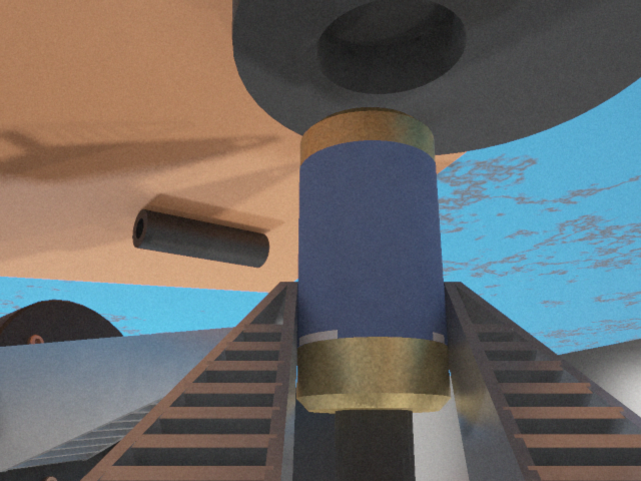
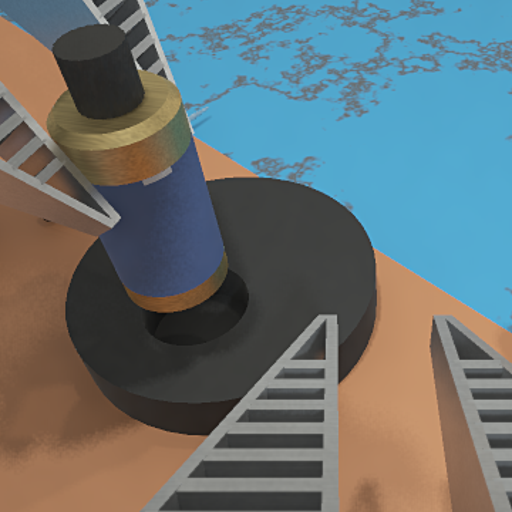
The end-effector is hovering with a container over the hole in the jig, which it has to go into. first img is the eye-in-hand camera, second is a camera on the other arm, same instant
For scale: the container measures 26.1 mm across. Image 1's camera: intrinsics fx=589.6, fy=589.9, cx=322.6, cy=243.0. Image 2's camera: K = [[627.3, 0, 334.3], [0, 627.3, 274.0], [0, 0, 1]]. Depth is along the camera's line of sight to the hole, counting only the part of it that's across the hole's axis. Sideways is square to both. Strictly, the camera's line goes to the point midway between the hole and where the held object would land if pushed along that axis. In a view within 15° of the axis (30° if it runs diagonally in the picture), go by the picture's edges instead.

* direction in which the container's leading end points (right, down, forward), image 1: [0.00, -0.95, 0.32]
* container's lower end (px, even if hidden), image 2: [178, 276]
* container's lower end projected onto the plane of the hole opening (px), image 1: [360, 61]
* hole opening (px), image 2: [195, 302]
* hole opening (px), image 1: [390, 51]
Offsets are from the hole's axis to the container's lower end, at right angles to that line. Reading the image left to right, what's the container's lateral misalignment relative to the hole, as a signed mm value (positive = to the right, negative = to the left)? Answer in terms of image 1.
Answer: -6.2 mm
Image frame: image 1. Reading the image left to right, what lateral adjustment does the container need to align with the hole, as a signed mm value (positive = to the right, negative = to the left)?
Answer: +6.2 mm
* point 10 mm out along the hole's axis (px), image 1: [394, 94]
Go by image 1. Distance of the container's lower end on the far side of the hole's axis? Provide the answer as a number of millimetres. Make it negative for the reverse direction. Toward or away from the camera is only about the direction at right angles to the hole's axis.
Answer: +2.1
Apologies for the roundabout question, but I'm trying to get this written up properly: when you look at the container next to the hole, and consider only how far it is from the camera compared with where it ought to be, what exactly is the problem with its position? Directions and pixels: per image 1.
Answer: It's too far from the camera
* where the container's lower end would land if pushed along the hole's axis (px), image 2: [193, 320]
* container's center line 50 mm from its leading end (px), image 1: [373, 399]
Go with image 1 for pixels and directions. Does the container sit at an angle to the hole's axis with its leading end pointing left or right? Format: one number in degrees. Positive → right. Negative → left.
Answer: +2.7
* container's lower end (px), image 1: [366, 136]
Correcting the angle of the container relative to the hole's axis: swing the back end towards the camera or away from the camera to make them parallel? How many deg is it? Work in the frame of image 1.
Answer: towards, 0.4°
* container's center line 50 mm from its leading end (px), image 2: [114, 108]
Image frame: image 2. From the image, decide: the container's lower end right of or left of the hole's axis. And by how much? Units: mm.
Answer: left, 2.0 mm
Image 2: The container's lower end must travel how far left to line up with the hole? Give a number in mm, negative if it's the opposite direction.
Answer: -2.0
